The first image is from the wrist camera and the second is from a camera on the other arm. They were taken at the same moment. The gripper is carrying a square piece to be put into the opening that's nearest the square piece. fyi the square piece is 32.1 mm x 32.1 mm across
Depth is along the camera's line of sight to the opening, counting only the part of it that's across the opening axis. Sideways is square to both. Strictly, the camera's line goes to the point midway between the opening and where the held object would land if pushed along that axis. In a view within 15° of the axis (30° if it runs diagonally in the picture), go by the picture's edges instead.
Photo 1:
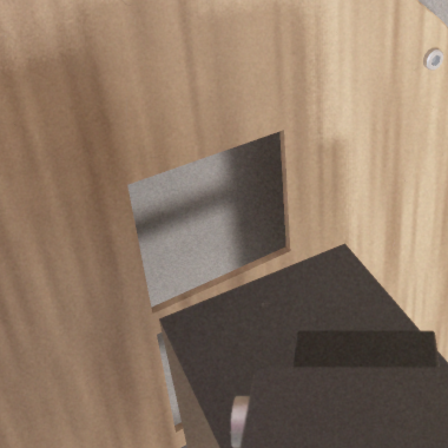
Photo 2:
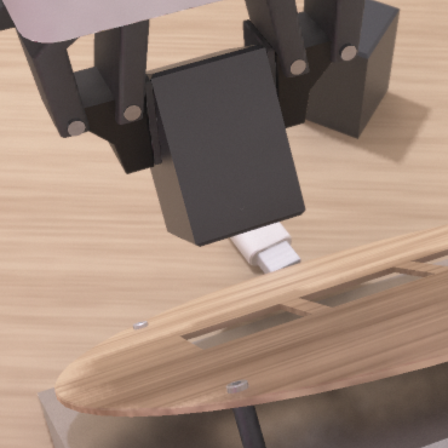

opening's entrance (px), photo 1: (218, 221)
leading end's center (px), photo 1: (262, 342)
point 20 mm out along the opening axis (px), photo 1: (267, 279)
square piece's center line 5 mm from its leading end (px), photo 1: (274, 362)
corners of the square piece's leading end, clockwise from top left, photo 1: (165, 316), (335, 247), (339, 363), (190, 436)
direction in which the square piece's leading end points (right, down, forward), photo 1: [-0.52, -0.45, 0.73]
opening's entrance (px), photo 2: (243, 325)
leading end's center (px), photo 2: (235, 225)
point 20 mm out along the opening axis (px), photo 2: (225, 259)
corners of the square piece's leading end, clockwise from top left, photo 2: (173, 234), (267, 205), (301, 214), (199, 247)
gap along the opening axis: 29.1 mm
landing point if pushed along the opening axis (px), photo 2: (262, 323)
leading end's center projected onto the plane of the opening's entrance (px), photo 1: (191, 249)

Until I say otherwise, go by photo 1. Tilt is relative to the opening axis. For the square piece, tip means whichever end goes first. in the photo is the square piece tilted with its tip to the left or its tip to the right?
right

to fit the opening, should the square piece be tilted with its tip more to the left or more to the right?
left

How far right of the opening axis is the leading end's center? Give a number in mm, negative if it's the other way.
-7.5

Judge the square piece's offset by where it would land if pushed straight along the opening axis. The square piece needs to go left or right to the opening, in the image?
Right

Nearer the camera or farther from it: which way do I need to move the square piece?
Nearer the camera.

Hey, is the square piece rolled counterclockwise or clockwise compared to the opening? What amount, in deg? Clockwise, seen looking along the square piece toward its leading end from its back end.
counterclockwise, 1°

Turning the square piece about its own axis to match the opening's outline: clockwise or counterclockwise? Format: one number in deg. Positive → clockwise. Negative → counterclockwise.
1

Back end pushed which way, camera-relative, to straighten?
Away from the camera.
